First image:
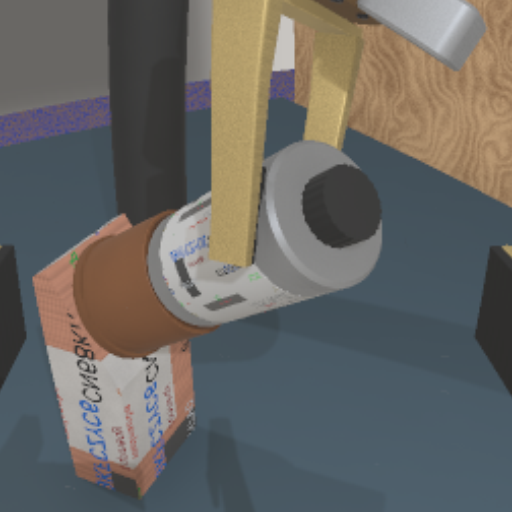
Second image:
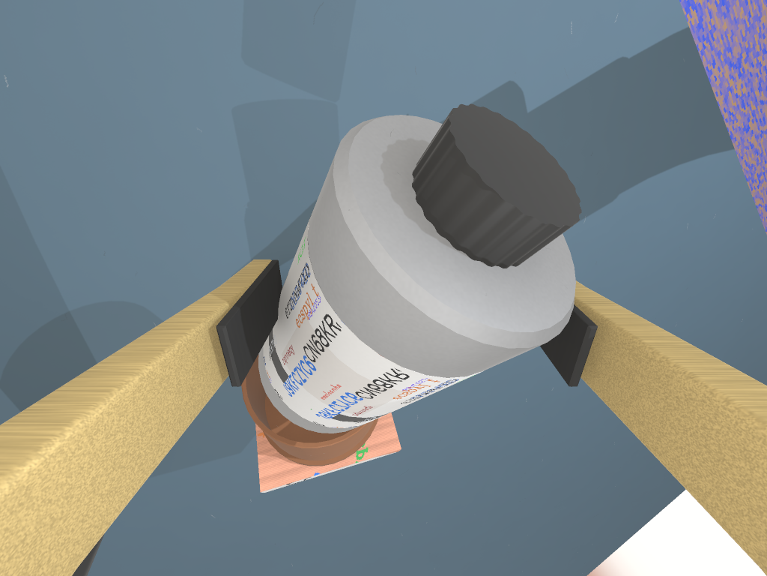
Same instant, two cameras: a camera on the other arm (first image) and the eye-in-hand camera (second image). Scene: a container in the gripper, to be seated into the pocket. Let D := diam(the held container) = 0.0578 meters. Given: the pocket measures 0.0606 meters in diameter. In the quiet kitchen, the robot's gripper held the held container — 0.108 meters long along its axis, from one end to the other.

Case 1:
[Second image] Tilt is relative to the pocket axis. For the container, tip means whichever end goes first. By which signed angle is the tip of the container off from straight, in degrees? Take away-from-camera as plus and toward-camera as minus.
+4°

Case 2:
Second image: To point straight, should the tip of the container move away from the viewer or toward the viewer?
toward

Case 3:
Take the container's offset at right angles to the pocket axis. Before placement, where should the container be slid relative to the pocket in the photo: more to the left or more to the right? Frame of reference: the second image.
It should be slid more to the left.

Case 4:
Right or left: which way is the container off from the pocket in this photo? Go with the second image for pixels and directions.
It's off to the right.

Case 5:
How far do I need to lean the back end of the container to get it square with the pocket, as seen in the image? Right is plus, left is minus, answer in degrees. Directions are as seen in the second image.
-18°

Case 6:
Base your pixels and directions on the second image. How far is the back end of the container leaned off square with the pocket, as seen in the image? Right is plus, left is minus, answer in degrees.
18°
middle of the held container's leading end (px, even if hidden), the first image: (199, 267)
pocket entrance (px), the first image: (190, 270)
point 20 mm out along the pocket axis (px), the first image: (221, 258)
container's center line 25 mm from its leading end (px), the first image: (227, 255)
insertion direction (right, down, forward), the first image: [-0.76, 0.26, 0.60]
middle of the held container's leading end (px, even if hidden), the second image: (330, 360)
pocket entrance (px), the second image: (317, 368)
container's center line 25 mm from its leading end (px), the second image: (350, 338)
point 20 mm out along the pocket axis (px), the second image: (315, 351)
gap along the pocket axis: 9.9 mm
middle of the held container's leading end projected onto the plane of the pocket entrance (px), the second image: (330, 368)
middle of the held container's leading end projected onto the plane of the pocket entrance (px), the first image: (184, 273)

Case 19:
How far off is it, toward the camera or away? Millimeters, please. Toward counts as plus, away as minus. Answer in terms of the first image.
+5.7 mm

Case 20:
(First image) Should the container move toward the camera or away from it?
away
